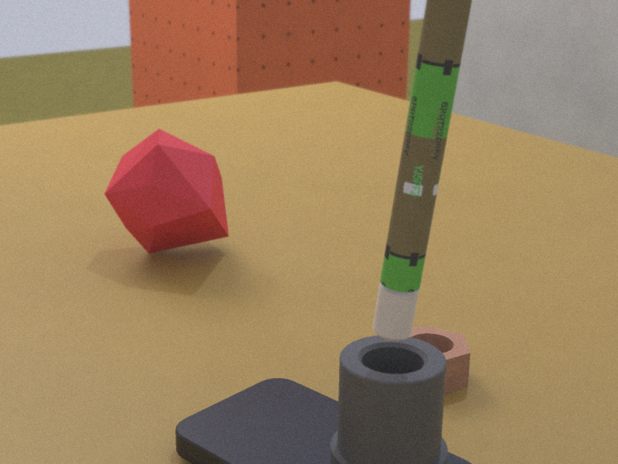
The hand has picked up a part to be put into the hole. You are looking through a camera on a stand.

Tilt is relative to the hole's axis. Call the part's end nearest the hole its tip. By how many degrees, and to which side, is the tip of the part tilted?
7° to the left
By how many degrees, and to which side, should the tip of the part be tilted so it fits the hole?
7° to the right
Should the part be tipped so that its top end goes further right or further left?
left
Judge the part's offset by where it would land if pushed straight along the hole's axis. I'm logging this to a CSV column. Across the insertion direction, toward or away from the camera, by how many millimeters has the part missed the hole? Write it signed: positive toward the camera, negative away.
4
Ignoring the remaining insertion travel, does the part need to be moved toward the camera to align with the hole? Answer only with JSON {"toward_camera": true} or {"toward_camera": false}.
{"toward_camera": false}
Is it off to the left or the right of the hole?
left
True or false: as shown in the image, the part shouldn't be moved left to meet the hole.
True
